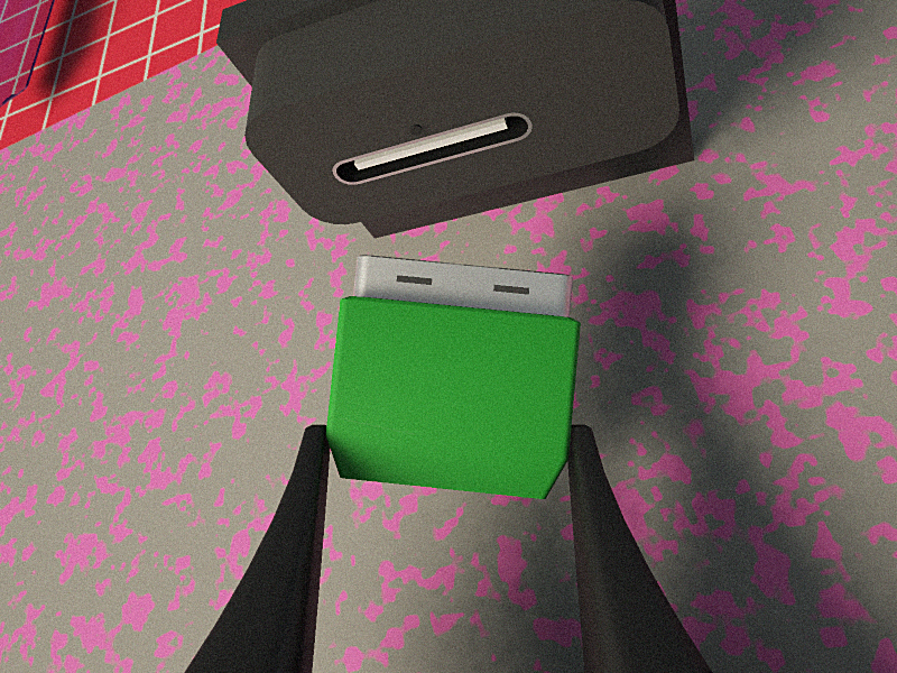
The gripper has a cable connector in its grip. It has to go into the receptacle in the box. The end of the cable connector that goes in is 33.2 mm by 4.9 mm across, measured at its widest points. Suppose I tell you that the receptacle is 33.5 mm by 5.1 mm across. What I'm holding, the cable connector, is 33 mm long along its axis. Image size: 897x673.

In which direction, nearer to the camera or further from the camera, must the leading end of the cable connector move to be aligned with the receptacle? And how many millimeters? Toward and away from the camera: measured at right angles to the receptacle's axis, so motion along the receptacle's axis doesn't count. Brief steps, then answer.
Leading end at (464, 266), receptacle at (428, 150)
Gap along the axis ≈ 21.1 mm
Pushed straight in, it lands at (461, 160)
Its miss has a component of 10.2 px further from the camera
Scale that way ≈ 4.15 px/mm
Offset = 10.2 / 4.15 = 2.5 mm
Answer: 2.5 mm nearer
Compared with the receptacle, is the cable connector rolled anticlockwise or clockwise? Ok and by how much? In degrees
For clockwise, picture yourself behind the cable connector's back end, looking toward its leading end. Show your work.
Across its leading end, its midline runs from (359, 256) to (570, 276)
Matched to the receptacle, that would run from (371, 262) to (569, 270)
So it's rolled about 21° clockwise
Answer: 21 degrees clockwise
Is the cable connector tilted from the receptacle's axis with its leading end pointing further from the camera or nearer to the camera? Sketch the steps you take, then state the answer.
If it were straight, the cable connector would be seen about 57° from end-on
It's seen about 82° from end-on
Its back end leans 82 - 57 = 25° further from the camera, so its leading end points nearer to the camera
Answer: Nearer
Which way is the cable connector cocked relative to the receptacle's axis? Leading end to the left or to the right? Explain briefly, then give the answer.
Leading end at (464, 266)
30 mm back along its center line: (445, 462)
If it were straight, that would be at (470, 454)
The difference has a component of 24.4 px to the left
At about 7.0 px/mm, that's 24.4 / 7.0 = 3.5 mm
Its back end leans asin(3.5 / 30) = 7° that way, so its leading end points to the right
Answer: Right
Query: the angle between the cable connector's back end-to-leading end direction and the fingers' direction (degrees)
28
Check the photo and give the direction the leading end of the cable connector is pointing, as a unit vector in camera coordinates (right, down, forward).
[0.10, -0.99, 0.05]
